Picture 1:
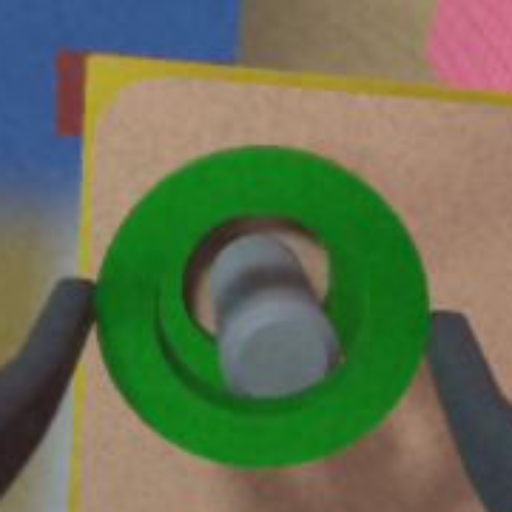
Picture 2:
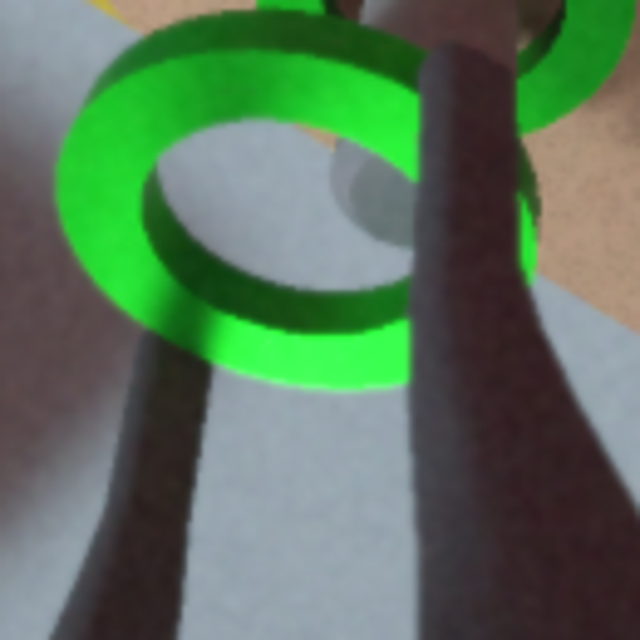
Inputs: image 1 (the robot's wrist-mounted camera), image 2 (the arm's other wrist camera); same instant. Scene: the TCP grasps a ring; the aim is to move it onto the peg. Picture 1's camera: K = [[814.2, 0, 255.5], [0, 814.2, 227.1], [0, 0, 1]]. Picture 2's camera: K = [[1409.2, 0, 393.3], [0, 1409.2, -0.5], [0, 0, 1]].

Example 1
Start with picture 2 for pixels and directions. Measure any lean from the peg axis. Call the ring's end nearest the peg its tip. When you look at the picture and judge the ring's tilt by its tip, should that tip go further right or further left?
The tip should go further left.
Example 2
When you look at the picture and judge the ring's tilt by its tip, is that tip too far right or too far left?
The tip is too far right.
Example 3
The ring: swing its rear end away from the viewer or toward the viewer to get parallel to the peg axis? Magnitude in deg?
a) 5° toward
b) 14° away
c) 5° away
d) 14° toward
a
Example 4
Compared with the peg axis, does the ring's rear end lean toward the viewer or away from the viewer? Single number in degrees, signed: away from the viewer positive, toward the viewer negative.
+5
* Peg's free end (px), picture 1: (282, 363)
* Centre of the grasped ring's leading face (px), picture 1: (261, 302)
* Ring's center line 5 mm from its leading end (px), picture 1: (261, 317)
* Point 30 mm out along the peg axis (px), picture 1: (323, 499)
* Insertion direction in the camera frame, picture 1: [-0.10, -0.26, 0.96]
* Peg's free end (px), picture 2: (418, 199)
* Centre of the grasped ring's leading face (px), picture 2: (305, 190)
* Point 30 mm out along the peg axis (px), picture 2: (381, 504)
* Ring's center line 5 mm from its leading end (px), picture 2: (292, 235)
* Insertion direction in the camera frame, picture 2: [0.10, -0.56, 0.82]
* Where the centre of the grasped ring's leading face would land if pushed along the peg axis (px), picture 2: (308, 174)
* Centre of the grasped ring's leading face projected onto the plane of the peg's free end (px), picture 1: (260, 297)
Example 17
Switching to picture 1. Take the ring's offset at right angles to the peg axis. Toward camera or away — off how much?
9 mm toward the camera.
